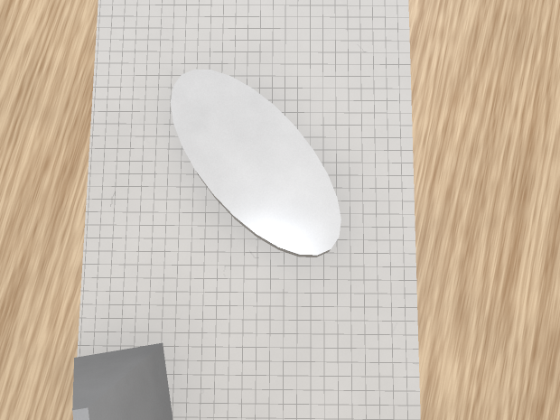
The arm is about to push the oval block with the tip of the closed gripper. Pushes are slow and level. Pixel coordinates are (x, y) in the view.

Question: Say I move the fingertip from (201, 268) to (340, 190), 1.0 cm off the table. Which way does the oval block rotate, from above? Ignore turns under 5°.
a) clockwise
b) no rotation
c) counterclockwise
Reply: c
